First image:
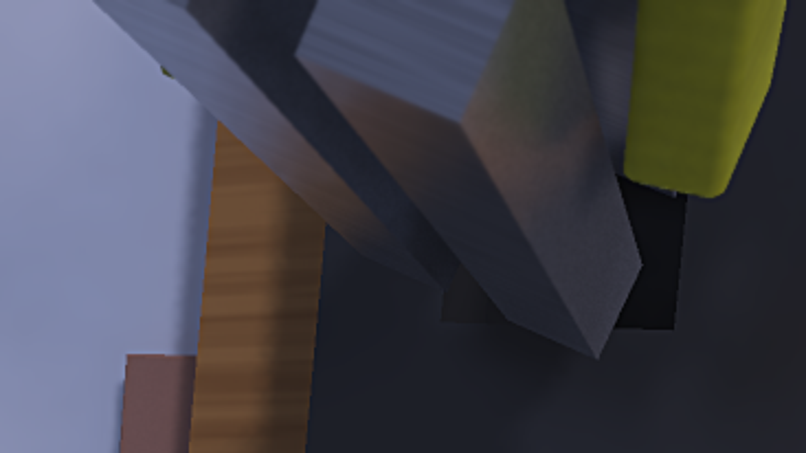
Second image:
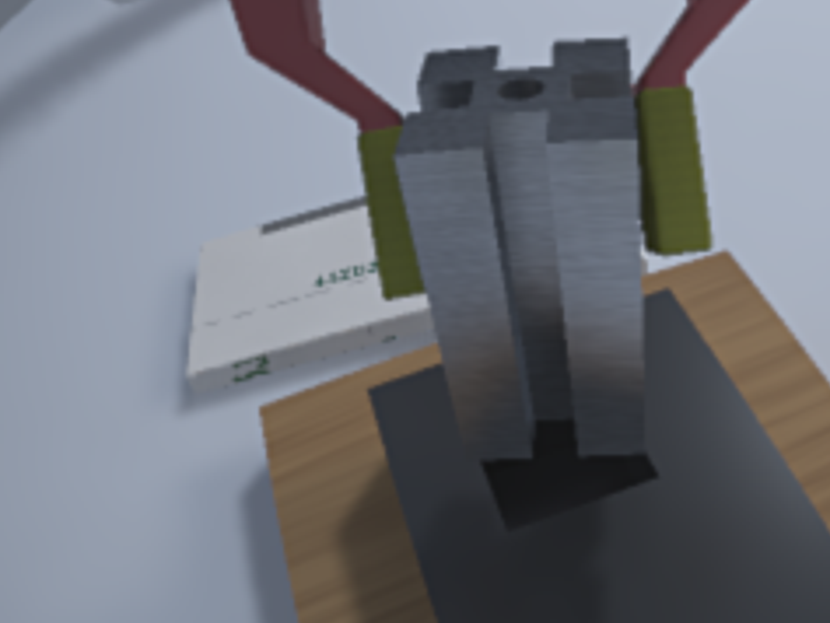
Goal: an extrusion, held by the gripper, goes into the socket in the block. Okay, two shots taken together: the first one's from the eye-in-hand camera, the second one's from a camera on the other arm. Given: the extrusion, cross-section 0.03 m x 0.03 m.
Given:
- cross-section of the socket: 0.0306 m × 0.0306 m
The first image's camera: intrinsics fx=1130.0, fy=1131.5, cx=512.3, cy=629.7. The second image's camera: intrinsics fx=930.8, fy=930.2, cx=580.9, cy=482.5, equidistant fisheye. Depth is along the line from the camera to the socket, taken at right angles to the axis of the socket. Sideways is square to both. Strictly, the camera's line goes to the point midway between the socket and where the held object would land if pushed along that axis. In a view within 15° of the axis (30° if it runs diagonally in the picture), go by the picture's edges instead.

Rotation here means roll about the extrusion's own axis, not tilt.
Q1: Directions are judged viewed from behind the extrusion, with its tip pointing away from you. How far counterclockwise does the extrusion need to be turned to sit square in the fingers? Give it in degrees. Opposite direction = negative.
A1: 9
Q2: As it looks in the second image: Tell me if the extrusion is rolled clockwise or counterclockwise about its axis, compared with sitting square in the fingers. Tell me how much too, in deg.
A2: 9° clockwise
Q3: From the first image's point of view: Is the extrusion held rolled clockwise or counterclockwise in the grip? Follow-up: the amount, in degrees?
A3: 9° clockwise
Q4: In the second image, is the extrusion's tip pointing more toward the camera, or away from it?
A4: Away
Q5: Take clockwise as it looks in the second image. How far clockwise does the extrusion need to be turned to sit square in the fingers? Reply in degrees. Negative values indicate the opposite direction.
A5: -9
